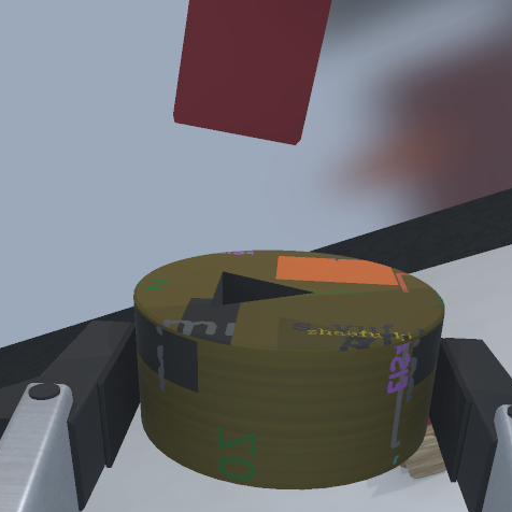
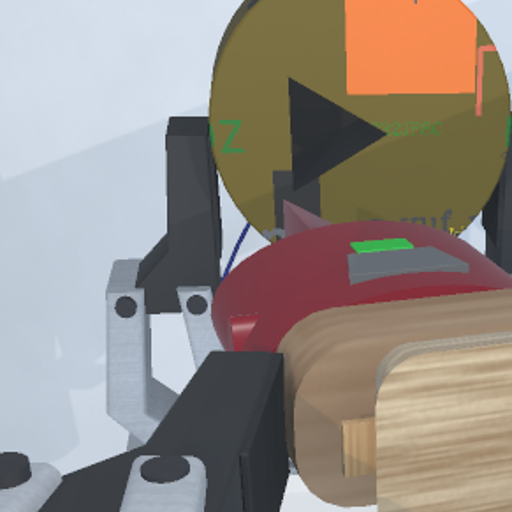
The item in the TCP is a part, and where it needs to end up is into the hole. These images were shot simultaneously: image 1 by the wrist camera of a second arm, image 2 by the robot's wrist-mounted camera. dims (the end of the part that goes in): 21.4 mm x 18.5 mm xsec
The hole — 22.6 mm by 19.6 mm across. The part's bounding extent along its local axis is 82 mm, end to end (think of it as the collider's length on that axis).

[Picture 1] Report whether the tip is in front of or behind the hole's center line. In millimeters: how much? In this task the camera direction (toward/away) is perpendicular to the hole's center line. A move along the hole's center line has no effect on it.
14 mm in front
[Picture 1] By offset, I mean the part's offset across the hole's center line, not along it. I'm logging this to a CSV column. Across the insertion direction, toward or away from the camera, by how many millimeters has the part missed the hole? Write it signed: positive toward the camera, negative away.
14
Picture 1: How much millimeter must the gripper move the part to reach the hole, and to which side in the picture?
5 mm to the right
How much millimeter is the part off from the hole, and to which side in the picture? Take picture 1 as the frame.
5 mm to the left
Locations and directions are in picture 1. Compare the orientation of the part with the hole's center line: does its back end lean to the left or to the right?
Right
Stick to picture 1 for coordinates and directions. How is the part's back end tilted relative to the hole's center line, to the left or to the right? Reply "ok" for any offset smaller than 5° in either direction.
Right
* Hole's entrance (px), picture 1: (249, 289)
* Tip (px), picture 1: (222, 127)
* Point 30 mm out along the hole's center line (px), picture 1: (252, 127)
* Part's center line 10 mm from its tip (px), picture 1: (234, 57)
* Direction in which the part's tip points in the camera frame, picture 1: [-0.23, 0.87, 0.43]
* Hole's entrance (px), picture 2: (323, 135)
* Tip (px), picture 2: (318, 253)
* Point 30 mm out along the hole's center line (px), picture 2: (336, 171)
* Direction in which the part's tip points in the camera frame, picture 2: [-0.34, -0.44, 0.83]
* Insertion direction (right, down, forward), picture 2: [-0.17, -0.46, 0.87]
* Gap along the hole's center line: 31 mm
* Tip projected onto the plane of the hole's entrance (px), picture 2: (307, 207)
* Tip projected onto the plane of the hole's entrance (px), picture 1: (223, 313)
